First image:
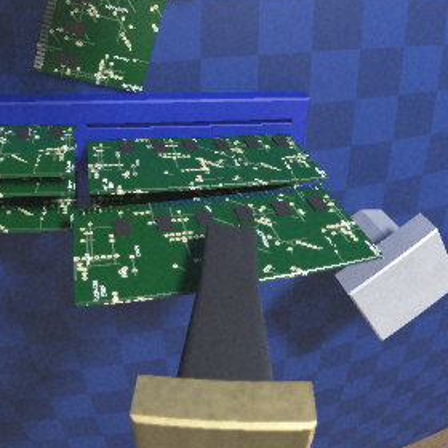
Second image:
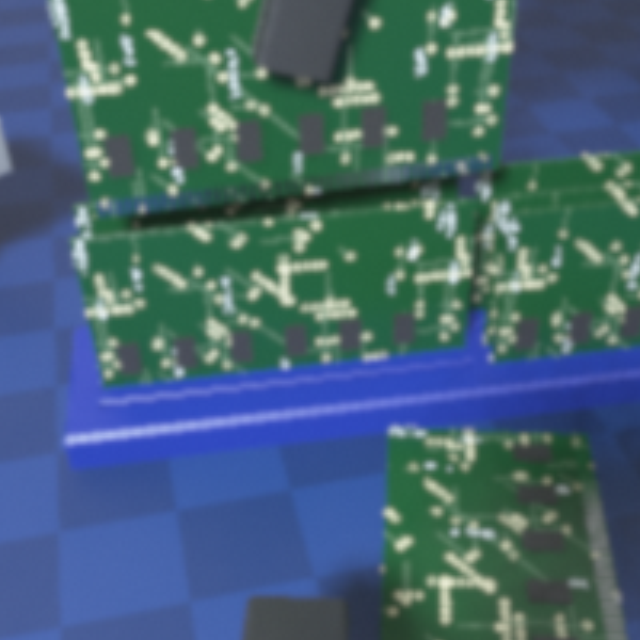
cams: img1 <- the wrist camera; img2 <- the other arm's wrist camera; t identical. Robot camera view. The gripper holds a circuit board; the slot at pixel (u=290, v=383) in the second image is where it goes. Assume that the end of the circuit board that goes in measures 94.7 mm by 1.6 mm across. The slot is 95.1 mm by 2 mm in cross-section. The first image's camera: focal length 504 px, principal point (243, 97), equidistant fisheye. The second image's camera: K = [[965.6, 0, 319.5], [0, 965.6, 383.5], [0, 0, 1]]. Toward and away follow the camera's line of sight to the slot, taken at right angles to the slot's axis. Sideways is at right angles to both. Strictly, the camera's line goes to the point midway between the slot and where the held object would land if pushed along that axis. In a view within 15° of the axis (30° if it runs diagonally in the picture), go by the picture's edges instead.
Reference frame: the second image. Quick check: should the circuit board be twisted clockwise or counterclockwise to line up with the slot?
clockwise
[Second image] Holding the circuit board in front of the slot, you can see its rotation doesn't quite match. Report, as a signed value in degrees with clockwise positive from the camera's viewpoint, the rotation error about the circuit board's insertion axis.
-2.8 degrees
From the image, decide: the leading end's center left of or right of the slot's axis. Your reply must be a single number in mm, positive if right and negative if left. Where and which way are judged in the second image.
5.3
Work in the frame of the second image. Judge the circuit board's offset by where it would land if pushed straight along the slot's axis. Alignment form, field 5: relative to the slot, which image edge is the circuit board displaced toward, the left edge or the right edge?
Right edge
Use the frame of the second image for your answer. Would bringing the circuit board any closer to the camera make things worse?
No
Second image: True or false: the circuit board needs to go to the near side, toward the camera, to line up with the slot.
True
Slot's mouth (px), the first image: (193, 124)
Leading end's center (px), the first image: (202, 199)
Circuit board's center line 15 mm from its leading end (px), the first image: (212, 221)
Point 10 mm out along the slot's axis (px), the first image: (198, 133)
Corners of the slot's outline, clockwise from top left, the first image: (91, 124), (288, 119), (287, 123), (91, 128)
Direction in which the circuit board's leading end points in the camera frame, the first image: [-0.29, -0.33, 0.90]
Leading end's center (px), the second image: (301, 191)
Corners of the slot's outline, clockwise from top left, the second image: (109, 401), (463, 361), (465, 366), (109, 407)
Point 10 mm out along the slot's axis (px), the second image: (288, 352)
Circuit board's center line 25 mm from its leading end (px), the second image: (296, 87)
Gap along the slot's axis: 48.6 mm
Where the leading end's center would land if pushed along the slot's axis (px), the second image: (309, 358)
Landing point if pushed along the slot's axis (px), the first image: (178, 144)
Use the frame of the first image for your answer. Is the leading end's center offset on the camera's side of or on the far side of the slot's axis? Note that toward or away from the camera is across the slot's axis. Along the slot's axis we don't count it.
Far side
